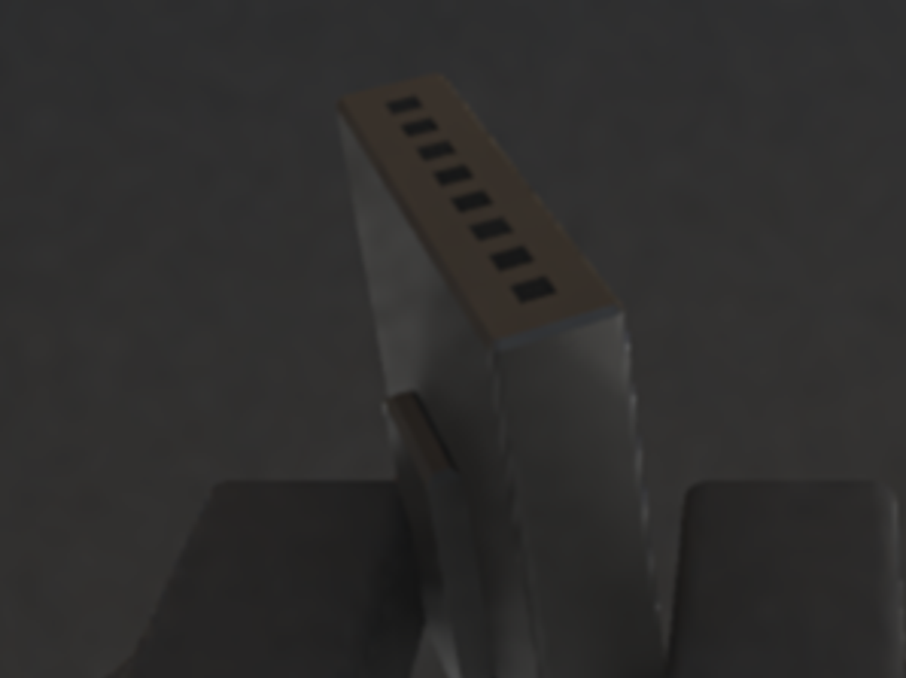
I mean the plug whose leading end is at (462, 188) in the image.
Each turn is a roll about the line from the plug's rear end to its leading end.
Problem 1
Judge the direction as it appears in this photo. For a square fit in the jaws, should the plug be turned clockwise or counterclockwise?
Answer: Clockwise
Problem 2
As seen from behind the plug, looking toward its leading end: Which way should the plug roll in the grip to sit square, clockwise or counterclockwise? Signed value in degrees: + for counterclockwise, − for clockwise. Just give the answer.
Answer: +27
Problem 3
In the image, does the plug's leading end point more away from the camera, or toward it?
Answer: Toward
